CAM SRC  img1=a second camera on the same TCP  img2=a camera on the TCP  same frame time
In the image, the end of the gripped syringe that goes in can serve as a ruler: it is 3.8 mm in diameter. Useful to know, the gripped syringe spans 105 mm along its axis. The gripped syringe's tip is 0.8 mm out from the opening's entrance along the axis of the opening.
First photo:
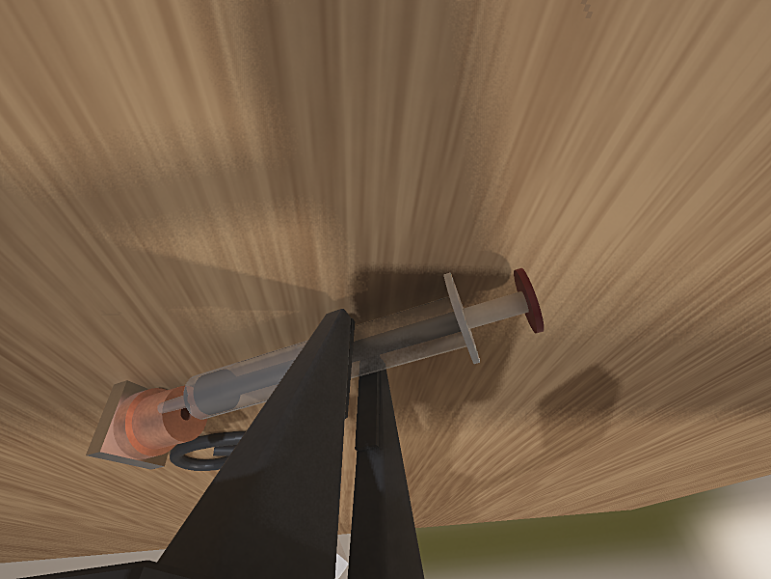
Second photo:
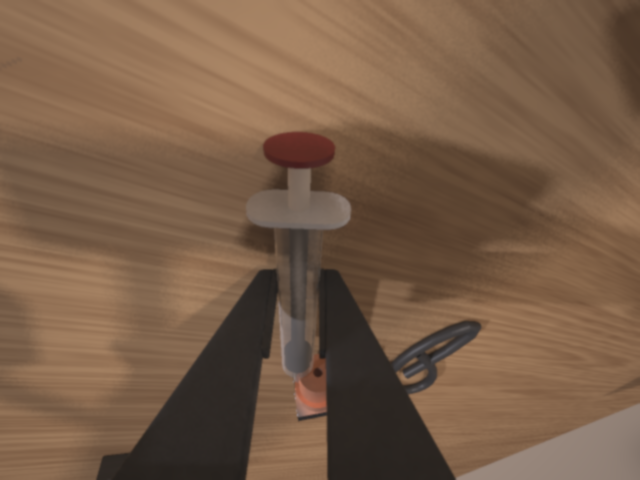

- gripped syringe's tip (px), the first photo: (162, 408)
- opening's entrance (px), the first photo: (186, 412)
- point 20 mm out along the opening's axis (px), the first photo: (238, 398)
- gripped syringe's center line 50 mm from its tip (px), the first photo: (315, 363)
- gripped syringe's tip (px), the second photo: (297, 378)
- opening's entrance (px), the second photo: (317, 372)
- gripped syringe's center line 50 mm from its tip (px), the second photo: (298, 307)
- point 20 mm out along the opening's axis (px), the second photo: (319, 350)
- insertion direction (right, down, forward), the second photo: [-0.03, 0.74, 0.68]
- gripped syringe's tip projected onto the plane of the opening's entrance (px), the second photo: (297, 379)
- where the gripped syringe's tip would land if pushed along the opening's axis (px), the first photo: (159, 408)

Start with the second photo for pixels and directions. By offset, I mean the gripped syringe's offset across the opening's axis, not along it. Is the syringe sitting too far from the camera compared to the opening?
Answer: No

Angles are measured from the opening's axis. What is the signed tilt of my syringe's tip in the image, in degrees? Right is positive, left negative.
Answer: -2°

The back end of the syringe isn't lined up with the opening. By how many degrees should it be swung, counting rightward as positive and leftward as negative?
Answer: -2°

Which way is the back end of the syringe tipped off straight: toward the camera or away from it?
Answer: The back end is tipped away from the camera.

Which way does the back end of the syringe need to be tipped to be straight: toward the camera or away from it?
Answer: The back end needs to be tipped toward the camera.

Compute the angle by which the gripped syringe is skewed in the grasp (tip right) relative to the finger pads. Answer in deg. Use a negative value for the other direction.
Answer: -3

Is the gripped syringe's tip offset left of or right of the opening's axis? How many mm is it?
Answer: left, 8.8 mm

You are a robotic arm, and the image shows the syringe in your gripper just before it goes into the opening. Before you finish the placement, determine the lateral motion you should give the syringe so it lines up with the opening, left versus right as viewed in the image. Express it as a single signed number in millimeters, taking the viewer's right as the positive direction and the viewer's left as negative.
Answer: +8.8 mm

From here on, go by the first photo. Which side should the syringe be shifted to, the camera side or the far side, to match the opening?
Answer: The far side, 8.7 mm.

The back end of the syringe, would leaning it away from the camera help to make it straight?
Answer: No

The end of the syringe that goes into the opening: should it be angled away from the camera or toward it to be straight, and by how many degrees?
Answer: Away from the camera, 2°
